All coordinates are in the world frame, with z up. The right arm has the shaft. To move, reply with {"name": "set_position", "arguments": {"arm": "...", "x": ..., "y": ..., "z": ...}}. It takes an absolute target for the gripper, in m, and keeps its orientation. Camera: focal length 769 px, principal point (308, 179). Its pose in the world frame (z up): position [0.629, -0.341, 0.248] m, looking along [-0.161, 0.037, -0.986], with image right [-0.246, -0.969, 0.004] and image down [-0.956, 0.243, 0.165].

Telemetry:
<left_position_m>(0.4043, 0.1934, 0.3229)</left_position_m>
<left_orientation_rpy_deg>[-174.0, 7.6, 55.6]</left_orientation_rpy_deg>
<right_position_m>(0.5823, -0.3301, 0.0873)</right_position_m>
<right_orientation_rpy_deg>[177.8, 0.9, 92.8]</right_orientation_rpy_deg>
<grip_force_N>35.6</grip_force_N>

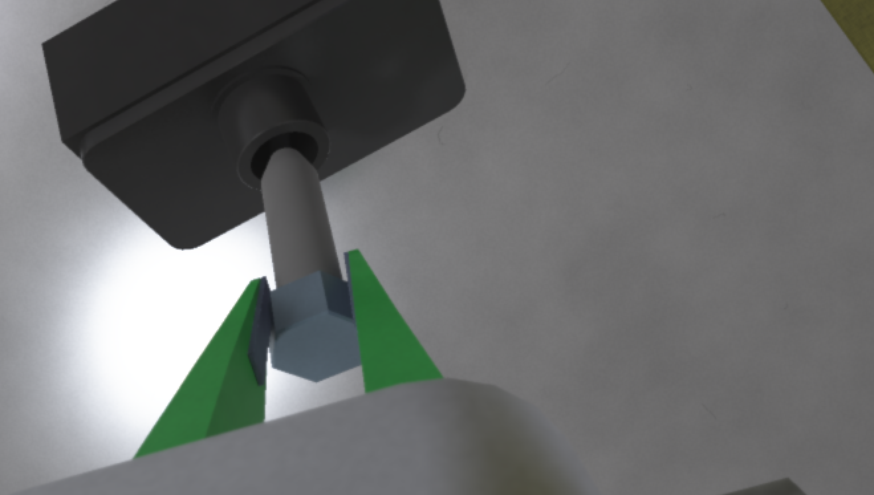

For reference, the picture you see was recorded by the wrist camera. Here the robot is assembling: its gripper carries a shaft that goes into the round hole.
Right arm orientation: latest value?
[177.8, 0.9, 92.8]
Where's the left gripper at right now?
(0.4043, 0.1934, 0.3229)
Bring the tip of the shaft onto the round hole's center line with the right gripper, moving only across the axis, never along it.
{"name": "set_position", "arguments": {"arm": "right", "x": 0.5809, "y": -0.3303, "z": 0.0859}}
